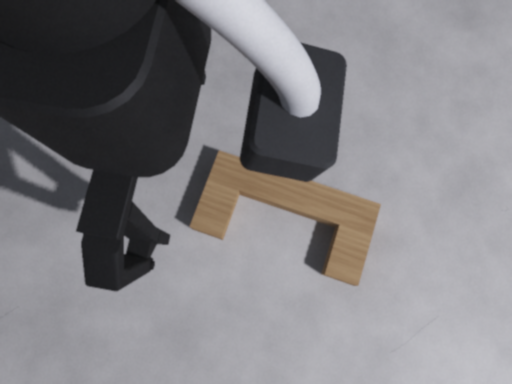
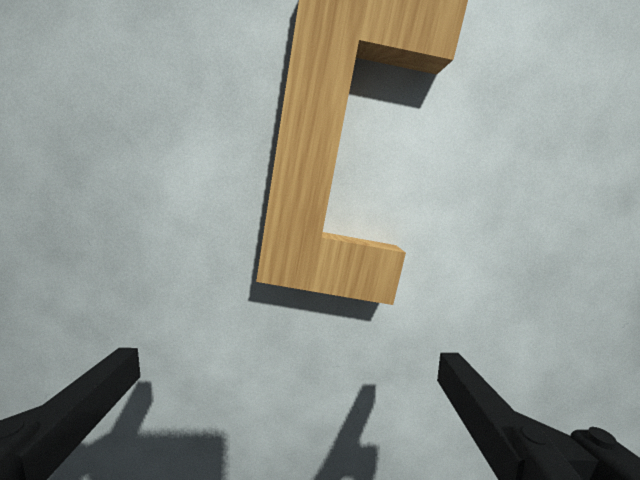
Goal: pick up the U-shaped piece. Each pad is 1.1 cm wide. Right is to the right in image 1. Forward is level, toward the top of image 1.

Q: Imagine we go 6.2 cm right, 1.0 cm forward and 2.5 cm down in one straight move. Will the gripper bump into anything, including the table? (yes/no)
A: no
